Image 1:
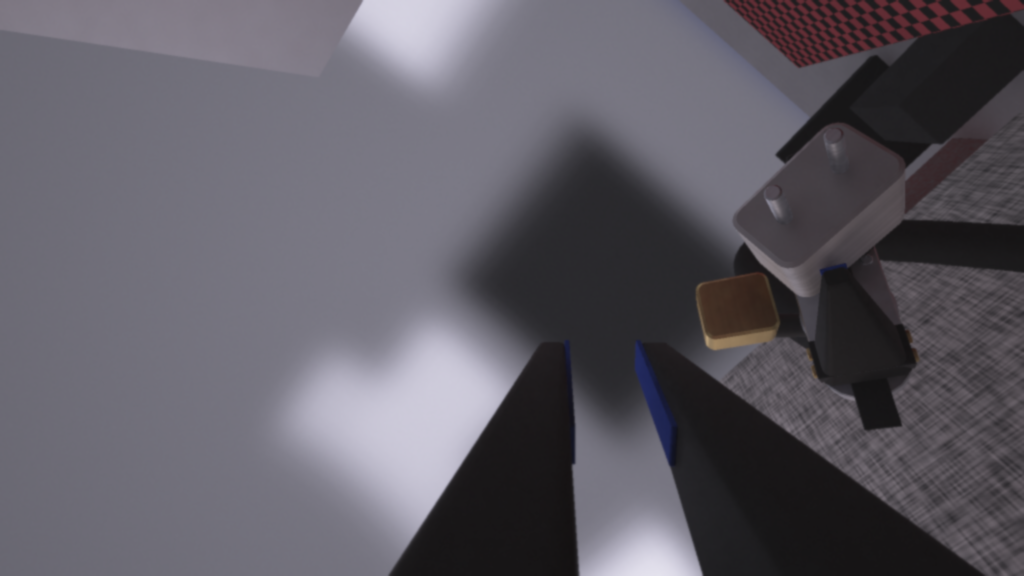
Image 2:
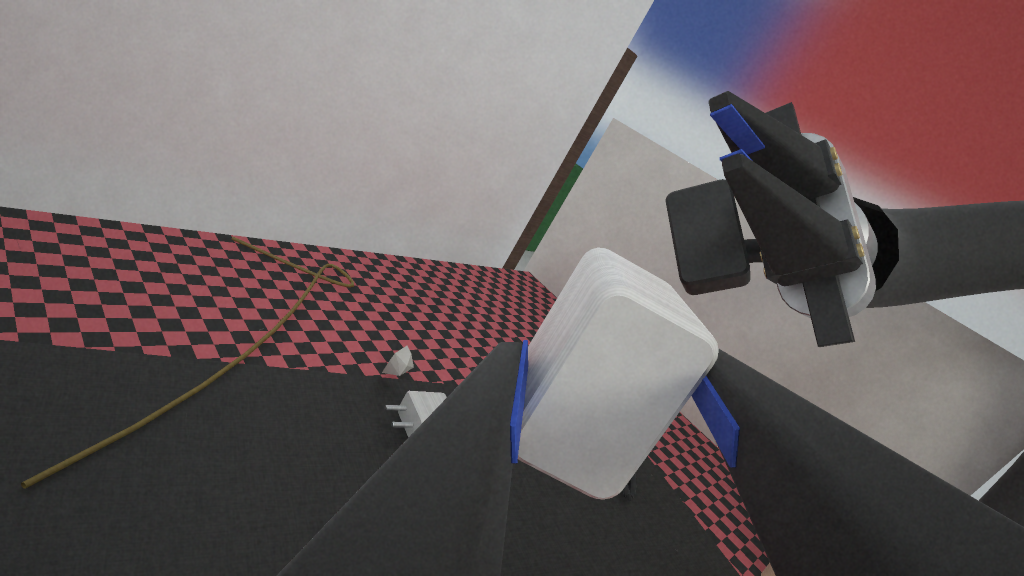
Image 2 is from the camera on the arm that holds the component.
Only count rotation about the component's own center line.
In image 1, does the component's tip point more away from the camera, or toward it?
toward
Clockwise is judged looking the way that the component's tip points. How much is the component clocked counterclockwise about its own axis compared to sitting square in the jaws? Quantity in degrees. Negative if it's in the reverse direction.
-30
